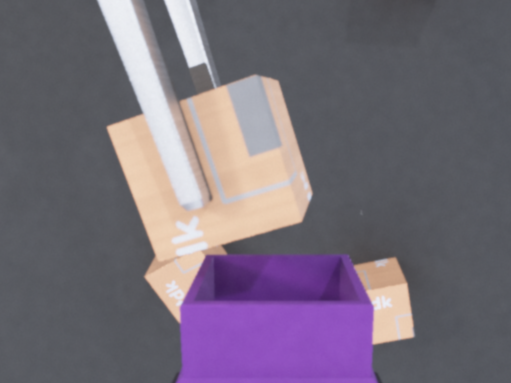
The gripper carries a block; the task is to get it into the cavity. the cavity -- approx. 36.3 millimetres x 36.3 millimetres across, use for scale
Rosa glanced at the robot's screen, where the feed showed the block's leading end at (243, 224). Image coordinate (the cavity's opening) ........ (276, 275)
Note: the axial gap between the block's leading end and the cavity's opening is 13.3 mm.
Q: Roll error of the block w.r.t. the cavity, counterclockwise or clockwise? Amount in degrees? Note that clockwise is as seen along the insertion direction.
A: 7.8 deg clockwise
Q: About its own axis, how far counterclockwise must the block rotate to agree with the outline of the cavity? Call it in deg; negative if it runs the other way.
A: 7.8
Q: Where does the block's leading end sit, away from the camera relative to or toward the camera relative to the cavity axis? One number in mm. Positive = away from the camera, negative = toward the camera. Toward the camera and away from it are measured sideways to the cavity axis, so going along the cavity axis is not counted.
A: -0.5
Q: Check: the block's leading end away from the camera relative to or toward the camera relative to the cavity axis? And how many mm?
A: 0.5 mm toward
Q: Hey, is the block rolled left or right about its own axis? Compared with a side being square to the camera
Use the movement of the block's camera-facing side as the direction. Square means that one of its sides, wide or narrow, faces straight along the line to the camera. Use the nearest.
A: left
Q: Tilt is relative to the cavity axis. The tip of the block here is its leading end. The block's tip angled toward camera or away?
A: toward
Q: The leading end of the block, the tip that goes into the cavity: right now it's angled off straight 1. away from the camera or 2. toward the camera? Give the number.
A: 2
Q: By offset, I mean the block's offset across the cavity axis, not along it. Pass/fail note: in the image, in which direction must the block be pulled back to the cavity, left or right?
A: Right
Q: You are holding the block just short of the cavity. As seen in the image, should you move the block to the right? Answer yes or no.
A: Yes
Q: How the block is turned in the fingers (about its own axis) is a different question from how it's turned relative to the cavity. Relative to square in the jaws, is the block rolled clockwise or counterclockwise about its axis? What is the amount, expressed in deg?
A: 0.4 deg clockwise
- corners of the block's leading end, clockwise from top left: (158, 262), (199, 226), (312, 193), (301, 221)
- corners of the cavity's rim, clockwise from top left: (213, 256), (340, 256), (360, 301), (193, 301)
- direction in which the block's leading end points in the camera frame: [0.30, 0.93, 0.22]
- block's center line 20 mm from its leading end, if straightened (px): (241, 141)
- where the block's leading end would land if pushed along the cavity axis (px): (244, 276)
